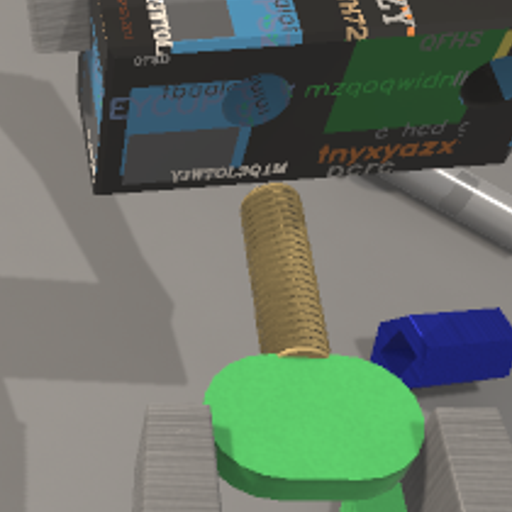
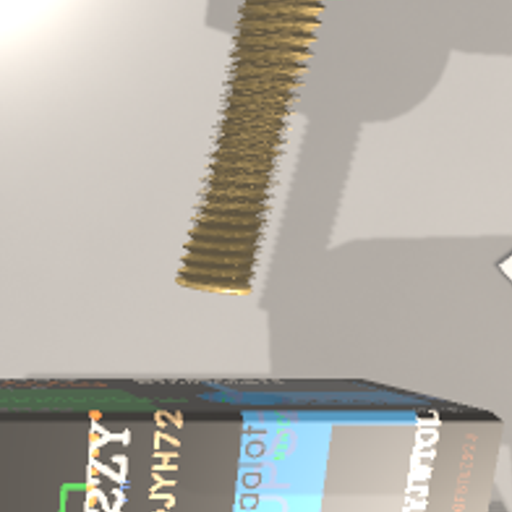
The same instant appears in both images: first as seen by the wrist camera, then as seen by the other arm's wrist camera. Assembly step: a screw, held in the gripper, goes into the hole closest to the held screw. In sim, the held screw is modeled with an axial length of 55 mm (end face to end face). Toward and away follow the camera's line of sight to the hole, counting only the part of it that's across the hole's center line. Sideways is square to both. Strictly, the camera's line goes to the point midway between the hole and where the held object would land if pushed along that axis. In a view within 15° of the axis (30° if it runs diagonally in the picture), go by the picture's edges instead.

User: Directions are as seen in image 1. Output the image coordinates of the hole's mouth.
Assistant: (256, 101)
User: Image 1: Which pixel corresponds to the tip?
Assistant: (269, 204)
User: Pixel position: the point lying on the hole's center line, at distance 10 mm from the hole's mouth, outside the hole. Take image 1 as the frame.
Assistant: (268, 148)
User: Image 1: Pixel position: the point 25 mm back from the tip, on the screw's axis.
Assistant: (289, 320)
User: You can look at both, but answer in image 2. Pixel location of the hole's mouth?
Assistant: (245, 398)
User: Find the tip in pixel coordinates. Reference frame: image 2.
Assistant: (212, 288)
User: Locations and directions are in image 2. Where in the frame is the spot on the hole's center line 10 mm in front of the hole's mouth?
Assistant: (255, 315)
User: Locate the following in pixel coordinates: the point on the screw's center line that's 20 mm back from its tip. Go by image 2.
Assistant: (253, 121)
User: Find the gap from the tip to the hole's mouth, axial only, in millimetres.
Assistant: 12.8
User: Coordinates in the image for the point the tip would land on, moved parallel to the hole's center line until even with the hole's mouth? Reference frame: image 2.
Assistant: (202, 387)
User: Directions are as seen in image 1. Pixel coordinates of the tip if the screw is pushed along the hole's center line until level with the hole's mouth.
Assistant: (254, 145)
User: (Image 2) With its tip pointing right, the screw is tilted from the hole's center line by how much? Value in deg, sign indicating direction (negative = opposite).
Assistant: -8
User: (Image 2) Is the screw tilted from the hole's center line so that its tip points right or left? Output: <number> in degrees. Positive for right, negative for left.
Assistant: -8
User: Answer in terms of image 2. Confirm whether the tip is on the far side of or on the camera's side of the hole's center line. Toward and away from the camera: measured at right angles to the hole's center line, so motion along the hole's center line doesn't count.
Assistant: far side
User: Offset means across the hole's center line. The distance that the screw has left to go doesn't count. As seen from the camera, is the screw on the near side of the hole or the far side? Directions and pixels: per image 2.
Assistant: far
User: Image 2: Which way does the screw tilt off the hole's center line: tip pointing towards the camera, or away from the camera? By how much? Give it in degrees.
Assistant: 4° away
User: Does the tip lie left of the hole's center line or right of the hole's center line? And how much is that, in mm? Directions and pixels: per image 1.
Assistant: 1.9 mm left
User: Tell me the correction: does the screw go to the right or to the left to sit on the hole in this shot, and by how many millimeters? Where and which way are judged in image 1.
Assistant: To the right, 1.9 millimeters
